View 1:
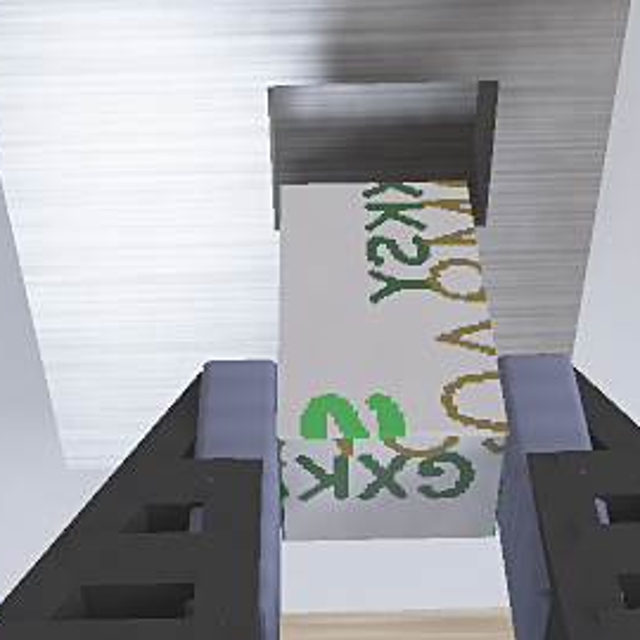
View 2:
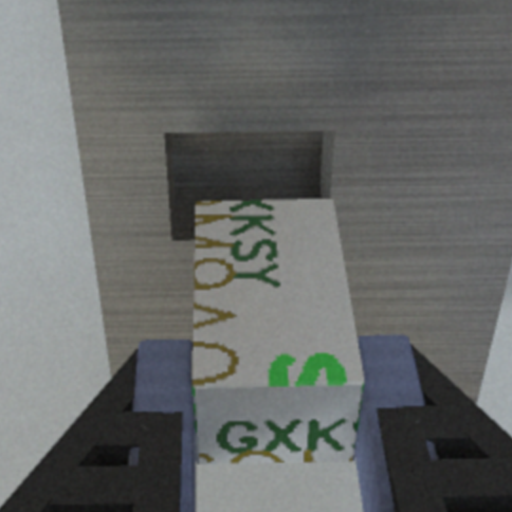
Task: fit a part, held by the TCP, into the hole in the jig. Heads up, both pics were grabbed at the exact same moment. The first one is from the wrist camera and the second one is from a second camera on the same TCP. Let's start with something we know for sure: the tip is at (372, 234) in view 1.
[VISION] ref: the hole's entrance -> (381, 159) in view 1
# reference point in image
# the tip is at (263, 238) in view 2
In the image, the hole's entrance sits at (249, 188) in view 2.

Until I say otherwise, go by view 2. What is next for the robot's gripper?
It's lined up and straight, so slide it straight in.
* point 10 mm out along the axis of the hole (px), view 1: (388, 233)
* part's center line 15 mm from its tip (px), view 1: (382, 368)
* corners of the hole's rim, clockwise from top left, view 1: (266, 86), (499, 80), (485, 226), (274, 231)
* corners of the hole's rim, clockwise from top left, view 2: (164, 133), (335, 130), (327, 238), (171, 240)
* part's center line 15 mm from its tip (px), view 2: (270, 337)
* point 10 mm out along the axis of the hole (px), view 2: (252, 242)
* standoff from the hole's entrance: 0.0098 m
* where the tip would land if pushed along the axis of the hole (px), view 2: (260, 186)
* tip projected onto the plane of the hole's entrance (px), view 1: (366, 162)
